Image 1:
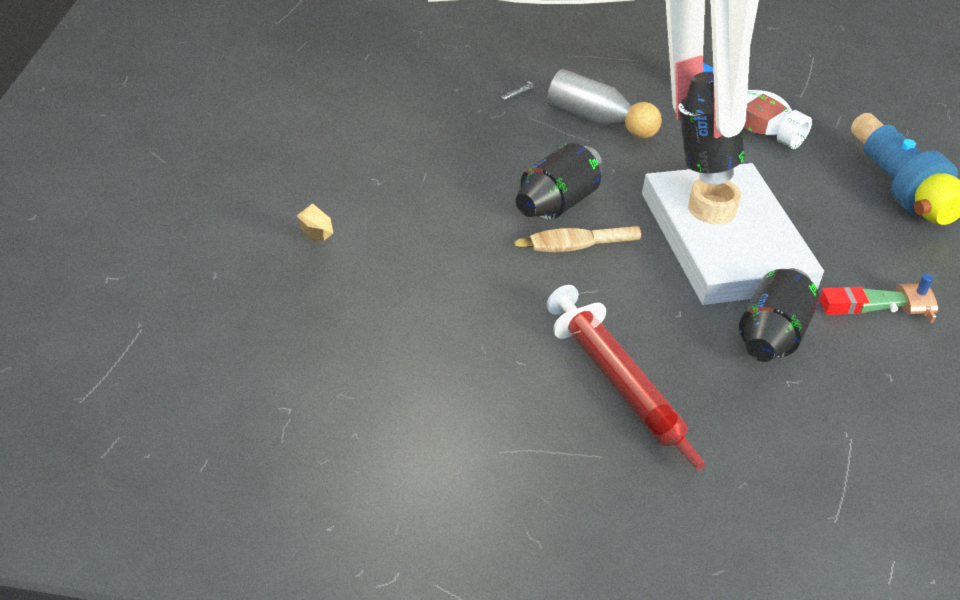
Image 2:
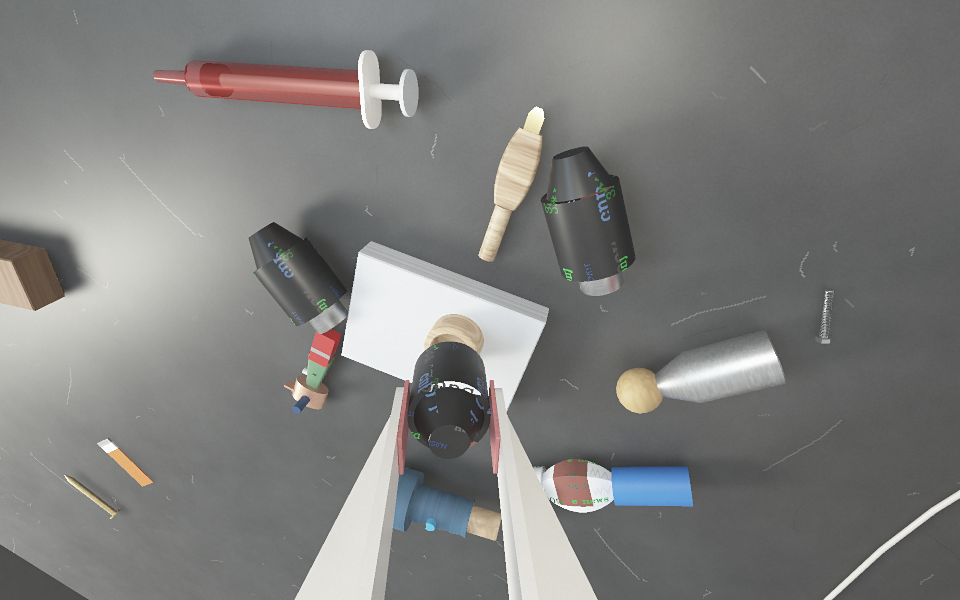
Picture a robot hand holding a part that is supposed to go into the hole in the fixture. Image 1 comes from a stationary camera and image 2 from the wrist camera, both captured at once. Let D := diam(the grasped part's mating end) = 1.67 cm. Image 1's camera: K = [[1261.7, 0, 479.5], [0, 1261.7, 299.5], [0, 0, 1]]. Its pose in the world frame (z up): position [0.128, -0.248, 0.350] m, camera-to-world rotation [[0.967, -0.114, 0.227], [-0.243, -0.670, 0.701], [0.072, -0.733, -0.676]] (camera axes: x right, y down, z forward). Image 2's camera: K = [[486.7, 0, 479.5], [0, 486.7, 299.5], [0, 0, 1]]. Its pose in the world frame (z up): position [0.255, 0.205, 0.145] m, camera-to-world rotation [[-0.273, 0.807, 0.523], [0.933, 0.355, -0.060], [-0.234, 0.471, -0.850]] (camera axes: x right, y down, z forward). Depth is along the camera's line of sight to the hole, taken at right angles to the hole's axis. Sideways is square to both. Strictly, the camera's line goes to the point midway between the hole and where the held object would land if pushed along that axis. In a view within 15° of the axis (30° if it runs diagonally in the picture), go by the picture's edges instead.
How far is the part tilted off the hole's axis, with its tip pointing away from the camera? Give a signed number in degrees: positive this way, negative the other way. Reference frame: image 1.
-6

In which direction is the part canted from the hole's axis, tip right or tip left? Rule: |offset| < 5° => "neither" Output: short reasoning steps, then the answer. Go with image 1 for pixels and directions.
Tip at [716, 176]
50 mm back along its center line: [706, 81]
If it were straight, that would be at [738, 88]
The difference has a component of 33.2 px left
At about 2.21 px/mm, that's 33.2 / 2.21 = 15.0 mm
Its tail end leans asin(15.0 / 50) = 17° that way, so its tip points right
Answer: Right

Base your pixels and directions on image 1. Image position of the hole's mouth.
[716, 190]

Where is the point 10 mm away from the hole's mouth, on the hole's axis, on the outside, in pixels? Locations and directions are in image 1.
[720, 174]

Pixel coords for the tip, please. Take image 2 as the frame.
[449, 362]

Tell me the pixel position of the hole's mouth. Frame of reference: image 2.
[450, 351]

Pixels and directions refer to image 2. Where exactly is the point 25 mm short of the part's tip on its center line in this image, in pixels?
[449, 395]

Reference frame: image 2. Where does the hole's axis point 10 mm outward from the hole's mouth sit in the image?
[443, 365]

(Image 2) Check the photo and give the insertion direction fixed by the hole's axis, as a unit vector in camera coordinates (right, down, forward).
[0.23, -0.47, 0.85]

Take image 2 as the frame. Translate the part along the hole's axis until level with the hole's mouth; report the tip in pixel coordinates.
[454, 352]

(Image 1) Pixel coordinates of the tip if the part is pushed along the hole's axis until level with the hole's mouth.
[713, 188]

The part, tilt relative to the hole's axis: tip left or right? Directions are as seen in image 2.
Left

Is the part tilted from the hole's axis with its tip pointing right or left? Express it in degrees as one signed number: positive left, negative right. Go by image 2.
12

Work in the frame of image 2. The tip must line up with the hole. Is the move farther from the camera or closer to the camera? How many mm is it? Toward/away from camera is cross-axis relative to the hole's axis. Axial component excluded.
1.0 mm farther

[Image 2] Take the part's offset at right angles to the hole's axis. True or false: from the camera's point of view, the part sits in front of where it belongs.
True
